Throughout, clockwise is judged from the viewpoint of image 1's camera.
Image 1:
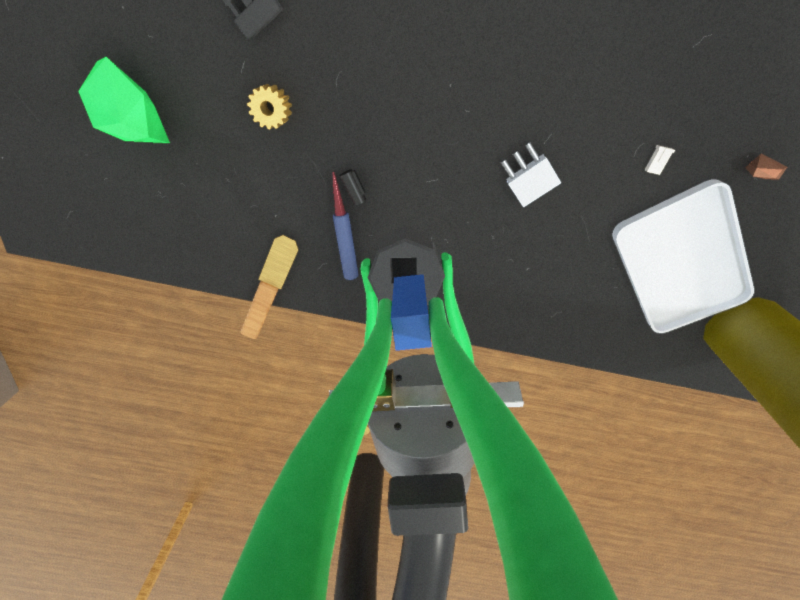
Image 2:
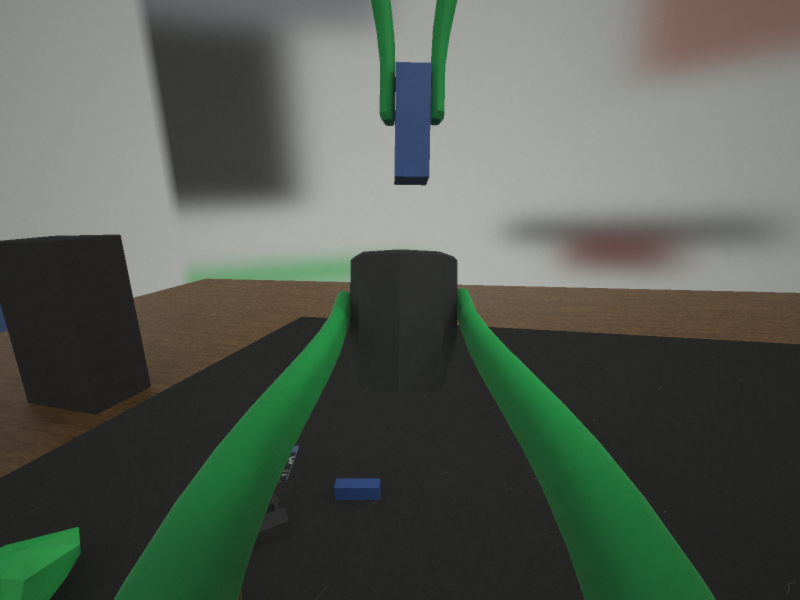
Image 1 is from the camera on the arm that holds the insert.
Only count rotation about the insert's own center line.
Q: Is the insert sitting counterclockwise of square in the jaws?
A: Yes
